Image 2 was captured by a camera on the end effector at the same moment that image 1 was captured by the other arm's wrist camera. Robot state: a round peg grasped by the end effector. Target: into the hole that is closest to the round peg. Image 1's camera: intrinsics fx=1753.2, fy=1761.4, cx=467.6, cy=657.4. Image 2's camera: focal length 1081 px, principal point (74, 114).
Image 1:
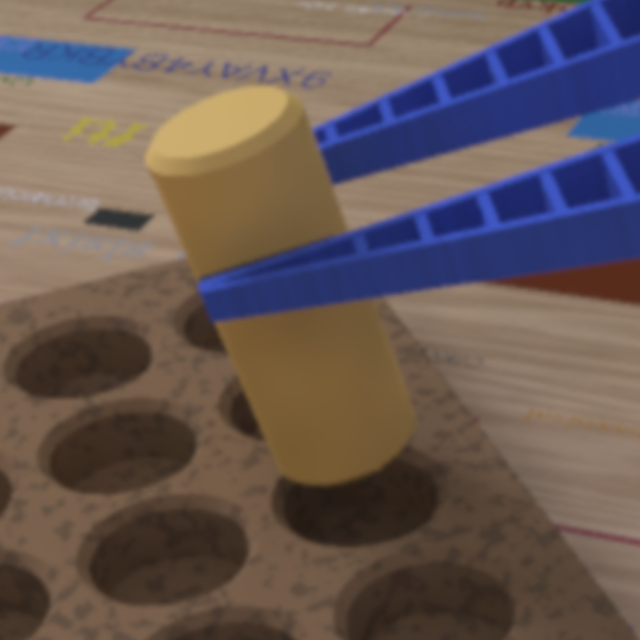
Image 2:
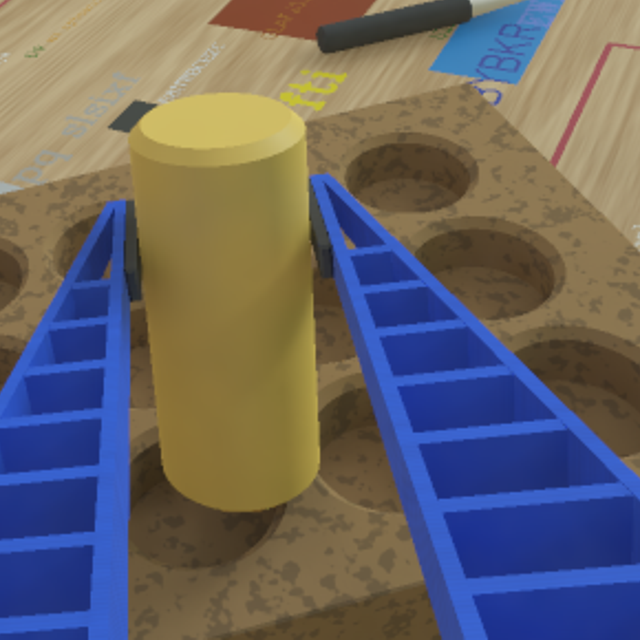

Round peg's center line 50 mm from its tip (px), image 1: (253, 207)
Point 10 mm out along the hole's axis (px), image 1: (353, 447)
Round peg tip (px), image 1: (348, 446)
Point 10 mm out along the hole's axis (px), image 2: (188, 451)
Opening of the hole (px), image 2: (194, 488)
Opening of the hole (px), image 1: (359, 492)
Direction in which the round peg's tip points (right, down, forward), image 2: [0.11, 0.93, 0.35]
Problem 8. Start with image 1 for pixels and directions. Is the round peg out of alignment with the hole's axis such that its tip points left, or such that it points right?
Right
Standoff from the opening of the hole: 4.5 mm
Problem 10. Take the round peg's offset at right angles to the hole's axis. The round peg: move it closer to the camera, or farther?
Closer
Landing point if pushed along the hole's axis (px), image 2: (242, 482)
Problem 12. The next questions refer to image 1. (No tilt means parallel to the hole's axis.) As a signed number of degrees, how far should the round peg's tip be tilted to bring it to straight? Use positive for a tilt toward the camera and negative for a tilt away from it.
-2°
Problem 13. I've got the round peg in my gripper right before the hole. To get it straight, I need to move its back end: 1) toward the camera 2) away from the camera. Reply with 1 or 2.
1
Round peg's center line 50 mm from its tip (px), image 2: (221, 210)
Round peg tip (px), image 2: (240, 465)
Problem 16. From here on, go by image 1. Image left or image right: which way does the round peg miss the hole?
Image left
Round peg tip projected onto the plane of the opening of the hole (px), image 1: (351, 466)
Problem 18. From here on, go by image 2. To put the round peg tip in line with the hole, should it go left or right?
Left
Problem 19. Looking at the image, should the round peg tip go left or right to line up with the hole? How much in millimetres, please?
Left, 8.6 mm
